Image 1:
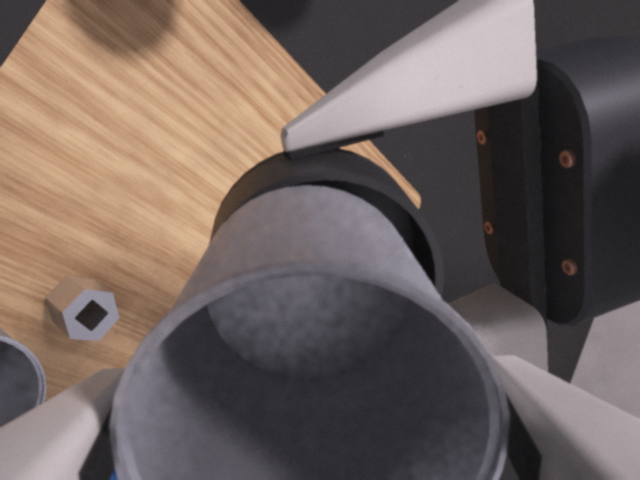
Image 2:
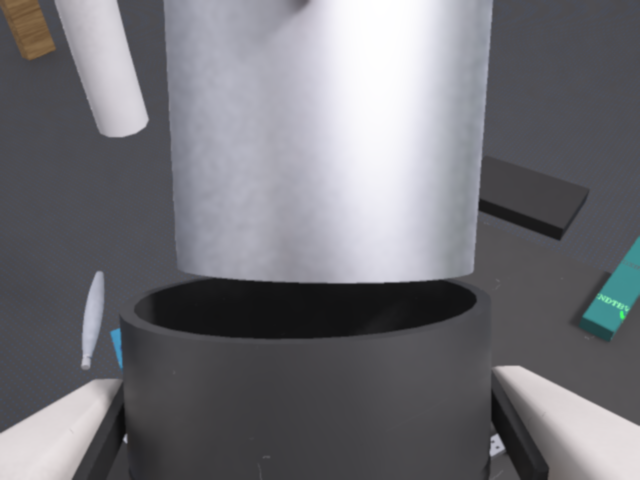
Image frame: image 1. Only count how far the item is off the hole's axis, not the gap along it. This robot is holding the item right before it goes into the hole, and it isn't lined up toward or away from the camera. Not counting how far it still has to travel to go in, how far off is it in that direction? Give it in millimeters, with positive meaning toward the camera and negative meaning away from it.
+3.6 mm
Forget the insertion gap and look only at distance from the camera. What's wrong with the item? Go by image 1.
Too close to the camera.
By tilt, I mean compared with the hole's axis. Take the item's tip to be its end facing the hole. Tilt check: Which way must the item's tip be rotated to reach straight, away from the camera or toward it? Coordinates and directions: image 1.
The tip must be rotated 2° toward the camera.
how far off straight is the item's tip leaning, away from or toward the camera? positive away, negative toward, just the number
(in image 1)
+2°
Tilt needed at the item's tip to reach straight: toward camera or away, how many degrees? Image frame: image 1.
Toward, 2°
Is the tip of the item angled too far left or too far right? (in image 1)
Too far right
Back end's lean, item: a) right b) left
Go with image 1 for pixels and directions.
b
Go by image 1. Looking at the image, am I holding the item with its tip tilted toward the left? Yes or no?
No
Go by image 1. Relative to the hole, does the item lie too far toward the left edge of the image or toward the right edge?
It lies too far toward the left edge.
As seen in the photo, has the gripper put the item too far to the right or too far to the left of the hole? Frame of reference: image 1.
It has put it too far to the left.
